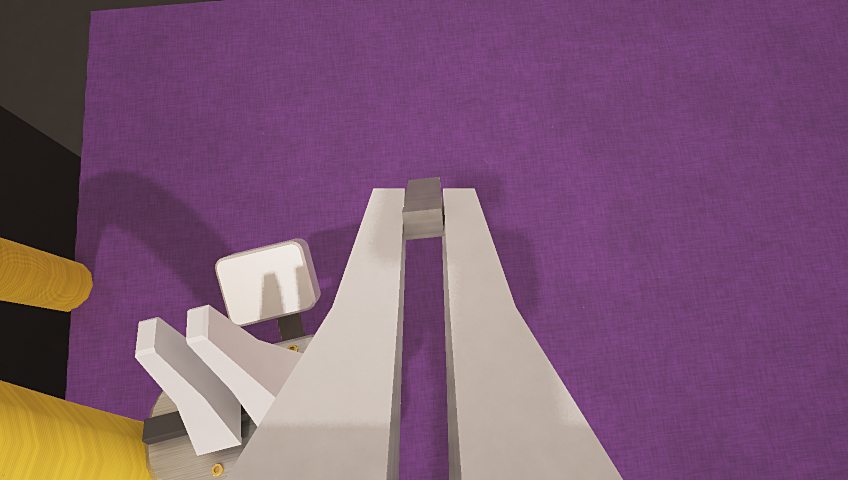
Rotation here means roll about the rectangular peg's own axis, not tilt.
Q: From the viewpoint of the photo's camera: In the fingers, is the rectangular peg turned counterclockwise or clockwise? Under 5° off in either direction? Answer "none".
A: Counterclockwise

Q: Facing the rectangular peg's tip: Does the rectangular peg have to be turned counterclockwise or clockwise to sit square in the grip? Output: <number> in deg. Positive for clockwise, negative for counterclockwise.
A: -6

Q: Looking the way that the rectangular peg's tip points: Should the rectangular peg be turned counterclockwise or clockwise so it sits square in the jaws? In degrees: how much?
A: Clockwise, 6°

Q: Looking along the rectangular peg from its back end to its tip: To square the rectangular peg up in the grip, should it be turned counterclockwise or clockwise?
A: Clockwise

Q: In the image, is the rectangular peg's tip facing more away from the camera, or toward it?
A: Away
